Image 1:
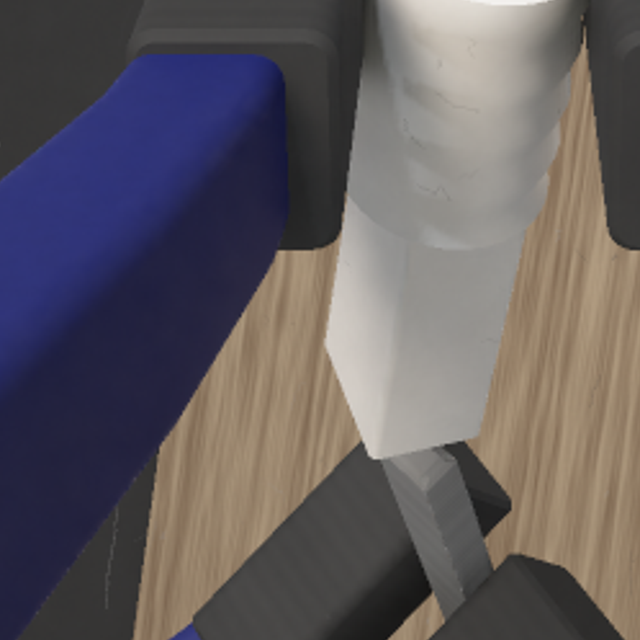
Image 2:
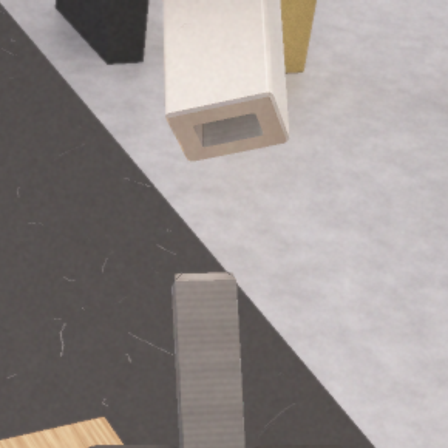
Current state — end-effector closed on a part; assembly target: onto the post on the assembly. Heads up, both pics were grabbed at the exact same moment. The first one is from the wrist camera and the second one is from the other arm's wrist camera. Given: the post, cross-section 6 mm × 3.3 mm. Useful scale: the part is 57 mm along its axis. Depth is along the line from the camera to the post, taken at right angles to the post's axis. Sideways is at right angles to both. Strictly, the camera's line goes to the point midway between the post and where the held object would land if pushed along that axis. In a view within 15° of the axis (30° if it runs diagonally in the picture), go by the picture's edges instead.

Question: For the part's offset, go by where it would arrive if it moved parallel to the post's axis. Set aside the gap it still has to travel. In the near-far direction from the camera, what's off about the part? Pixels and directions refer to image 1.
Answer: It's too near the camera.

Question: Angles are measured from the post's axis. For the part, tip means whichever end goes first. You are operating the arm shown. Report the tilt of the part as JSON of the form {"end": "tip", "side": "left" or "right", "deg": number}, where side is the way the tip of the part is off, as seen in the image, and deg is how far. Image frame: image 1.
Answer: {"end": "tip", "side": "left", "deg": 19.8}

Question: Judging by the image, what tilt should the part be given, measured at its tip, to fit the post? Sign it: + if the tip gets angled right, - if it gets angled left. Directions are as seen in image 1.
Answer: 19.8°

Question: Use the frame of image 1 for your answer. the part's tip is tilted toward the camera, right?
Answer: yes

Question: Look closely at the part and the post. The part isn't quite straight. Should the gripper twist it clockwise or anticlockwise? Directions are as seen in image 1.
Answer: anticlockwise

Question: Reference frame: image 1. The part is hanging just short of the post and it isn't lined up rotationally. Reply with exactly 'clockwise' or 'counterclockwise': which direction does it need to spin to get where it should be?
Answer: counterclockwise
